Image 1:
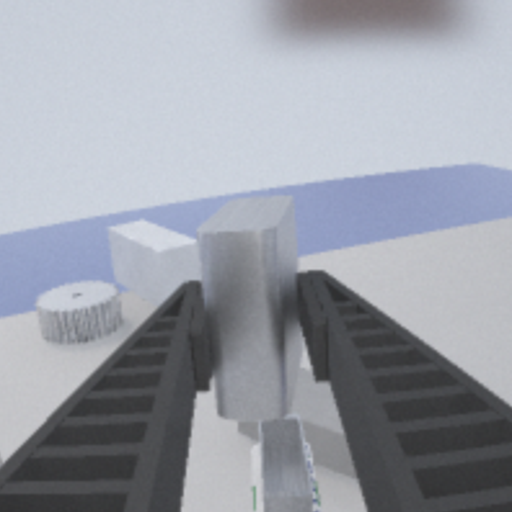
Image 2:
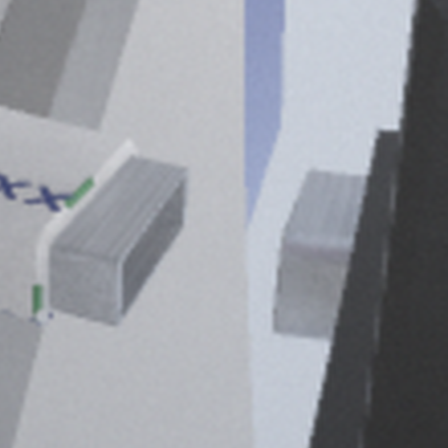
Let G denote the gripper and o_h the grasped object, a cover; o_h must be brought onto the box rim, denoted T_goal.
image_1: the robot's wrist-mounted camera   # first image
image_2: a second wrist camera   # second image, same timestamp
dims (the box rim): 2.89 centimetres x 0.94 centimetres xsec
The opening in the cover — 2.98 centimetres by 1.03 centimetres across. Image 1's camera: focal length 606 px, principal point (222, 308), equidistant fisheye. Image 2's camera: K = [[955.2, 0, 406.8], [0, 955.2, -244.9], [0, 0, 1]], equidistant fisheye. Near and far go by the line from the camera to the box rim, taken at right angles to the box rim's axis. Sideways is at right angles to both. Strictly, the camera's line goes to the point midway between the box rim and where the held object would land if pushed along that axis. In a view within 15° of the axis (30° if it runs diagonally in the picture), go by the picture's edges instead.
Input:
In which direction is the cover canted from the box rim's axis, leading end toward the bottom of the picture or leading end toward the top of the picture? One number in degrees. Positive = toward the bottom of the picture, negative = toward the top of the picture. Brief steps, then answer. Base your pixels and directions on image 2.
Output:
Leading end at (292, 243)
10 mm back along its center line: (375, 254)
If it were straight, that would be at (375, 257)
The difference has a component of 3.4 px toward the top of the picture
At about 8.04 px/mm, that's 3.4 / 8.04 = 0.4 mm
Its back end leans asin(0.4 / 10) = 2° that way, so its leading end points toward the bottom of the picture
Final answer: 2
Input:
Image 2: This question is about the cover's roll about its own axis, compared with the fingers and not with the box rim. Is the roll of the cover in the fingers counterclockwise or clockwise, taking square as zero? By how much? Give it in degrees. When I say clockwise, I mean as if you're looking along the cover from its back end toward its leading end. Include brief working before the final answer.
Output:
Across its leading end, its midline runs from (287, 290) to (297, 194)
Square in the fingers, that would run from (288, 286) to (296, 198)
So it's rolled about 11° clockwise
Final answer: 11 deg clockwise
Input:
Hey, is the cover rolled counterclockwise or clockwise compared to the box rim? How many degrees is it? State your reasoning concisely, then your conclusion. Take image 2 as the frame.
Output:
Across its leading end, its midline runs from (287, 290) to (297, 194)
Matched to the box rim, that would run from (288, 286) to (296, 198)
So it's rolled about 11° clockwise
Final answer: 11 deg clockwise
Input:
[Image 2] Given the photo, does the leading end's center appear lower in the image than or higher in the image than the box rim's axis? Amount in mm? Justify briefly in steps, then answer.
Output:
Leading end at (292, 243), box rim at (156, 241)
Gap along the axis ≈ 16.5 mm
Pushed straight on, it lands at (160, 216)
Its miss has a component of 25.4 px toward the top of the picture
Scale that way ≈ 7.83 px/mm
Offset = 25.4 / 7.83 = 3.2 mm
Final answer: 3.2 mm higher
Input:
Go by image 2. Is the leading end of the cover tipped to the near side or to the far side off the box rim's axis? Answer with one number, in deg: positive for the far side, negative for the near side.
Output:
-2
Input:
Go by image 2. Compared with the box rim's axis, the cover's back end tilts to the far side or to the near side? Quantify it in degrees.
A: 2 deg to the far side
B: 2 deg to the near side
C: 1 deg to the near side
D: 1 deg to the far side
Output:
A
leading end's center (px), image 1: (264, 379)
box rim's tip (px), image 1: (283, 451)
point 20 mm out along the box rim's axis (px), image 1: (280, 365)
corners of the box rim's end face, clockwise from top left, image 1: (258, 415), (300, 412), (314, 495), (262, 498)
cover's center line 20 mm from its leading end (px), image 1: (256, 279)
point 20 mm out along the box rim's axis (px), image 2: (316, 274)
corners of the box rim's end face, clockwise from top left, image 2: (190, 164), (186, 223), (115, 331), (117, 263)
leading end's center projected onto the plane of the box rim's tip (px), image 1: (268, 449)
